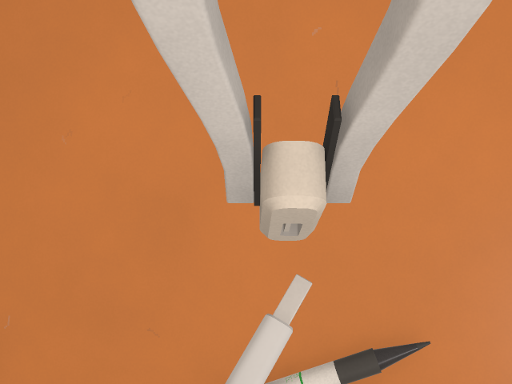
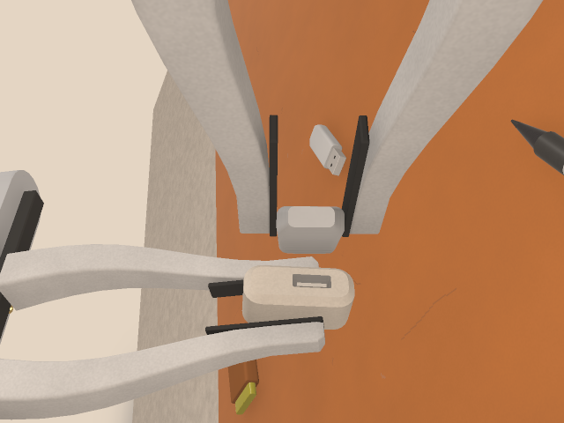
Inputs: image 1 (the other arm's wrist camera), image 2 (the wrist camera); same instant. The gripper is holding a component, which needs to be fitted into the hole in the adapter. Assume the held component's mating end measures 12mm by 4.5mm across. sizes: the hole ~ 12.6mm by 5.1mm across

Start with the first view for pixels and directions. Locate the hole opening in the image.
[291, 230]
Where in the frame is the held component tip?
[301, 284]
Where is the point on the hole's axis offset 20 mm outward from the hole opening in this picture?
[292, 306]
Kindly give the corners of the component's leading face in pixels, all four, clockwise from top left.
[296, 273], [313, 282], [306, 294], [291, 285]
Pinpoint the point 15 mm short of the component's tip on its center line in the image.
[272, 336]
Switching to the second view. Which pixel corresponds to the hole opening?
[311, 281]
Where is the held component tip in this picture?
[306, 246]
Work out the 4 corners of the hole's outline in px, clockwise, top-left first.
[292, 273], [330, 275], [331, 288], [292, 286]
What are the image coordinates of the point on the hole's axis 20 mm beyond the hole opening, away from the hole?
[319, 242]
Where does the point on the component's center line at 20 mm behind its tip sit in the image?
[307, 236]
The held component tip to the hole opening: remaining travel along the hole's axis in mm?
14.9 mm
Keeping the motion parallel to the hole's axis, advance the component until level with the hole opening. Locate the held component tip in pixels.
[301, 275]
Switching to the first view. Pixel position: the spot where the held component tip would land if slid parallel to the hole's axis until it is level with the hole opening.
[300, 226]
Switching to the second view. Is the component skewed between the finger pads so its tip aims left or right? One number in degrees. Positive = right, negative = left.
2
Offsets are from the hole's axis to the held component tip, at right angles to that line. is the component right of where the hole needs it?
no
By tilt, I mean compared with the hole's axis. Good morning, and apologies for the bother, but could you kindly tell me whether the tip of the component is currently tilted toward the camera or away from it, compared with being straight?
Away
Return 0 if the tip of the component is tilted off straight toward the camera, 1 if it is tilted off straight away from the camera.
1
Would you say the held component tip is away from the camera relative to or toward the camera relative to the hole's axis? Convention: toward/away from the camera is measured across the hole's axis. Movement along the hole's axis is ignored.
away
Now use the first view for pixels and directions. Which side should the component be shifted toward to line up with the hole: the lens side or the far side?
the far side
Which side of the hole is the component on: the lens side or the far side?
the lens side
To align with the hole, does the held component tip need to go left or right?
left
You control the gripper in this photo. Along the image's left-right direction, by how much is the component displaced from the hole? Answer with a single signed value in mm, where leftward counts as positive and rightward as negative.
-2.5 mm
